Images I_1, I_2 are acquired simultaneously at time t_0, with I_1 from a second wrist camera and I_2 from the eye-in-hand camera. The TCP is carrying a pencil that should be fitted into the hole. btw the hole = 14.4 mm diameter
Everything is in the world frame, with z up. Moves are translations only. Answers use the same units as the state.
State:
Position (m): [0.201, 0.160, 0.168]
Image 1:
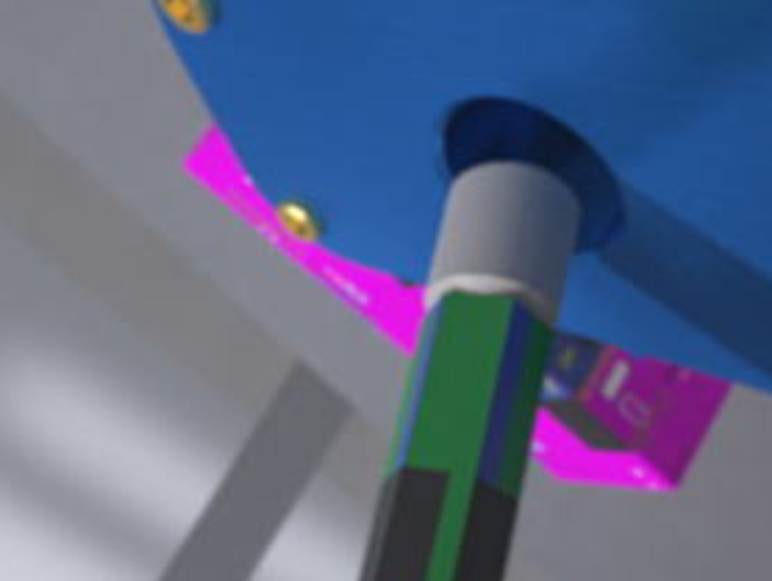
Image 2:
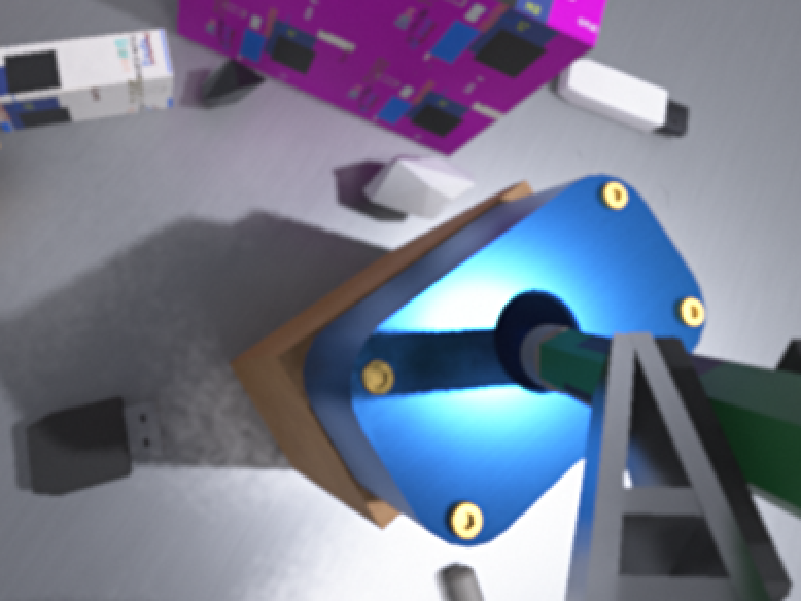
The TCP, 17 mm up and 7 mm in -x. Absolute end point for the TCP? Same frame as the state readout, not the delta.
[0.194, 0.160, 0.185]
